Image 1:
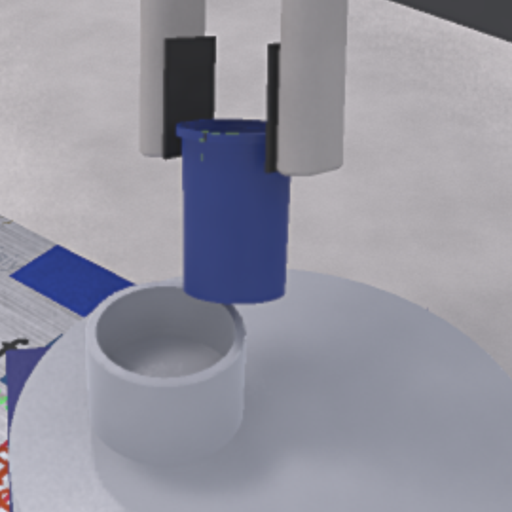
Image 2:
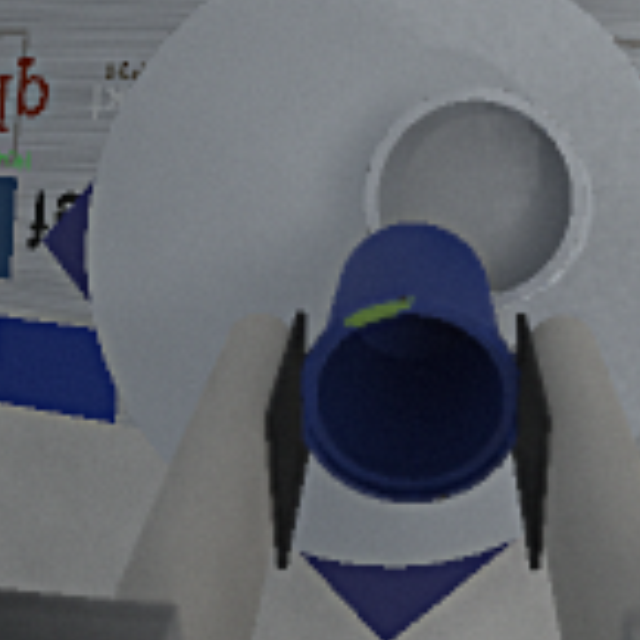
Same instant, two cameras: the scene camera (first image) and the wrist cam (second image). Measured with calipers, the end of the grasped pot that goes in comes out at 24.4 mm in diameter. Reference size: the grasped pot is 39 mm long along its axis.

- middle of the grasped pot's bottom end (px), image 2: (413, 294)
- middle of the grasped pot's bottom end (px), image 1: (234, 289)
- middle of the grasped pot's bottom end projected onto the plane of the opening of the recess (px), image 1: (233, 308)
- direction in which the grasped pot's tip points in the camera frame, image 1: [-0.02, 0.99, 0.10]
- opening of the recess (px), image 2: (473, 198)
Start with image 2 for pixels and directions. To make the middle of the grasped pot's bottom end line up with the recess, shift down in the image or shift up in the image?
up
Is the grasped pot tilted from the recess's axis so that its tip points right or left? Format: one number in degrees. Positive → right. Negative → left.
-11
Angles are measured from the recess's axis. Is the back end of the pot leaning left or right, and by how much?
Right, 11°
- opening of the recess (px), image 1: (165, 329)
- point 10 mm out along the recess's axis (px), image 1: (165, 295)
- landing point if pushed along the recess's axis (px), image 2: (420, 292)
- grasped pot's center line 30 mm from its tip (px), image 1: (236, 165)
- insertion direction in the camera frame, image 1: [0.00, 0.89, 0.46]
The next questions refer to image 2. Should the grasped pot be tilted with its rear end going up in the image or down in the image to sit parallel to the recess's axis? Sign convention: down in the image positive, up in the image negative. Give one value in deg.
-18
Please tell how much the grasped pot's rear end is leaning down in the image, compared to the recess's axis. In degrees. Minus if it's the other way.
18
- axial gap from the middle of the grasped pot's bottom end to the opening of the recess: 5.5 mm
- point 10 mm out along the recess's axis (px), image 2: (463, 195)
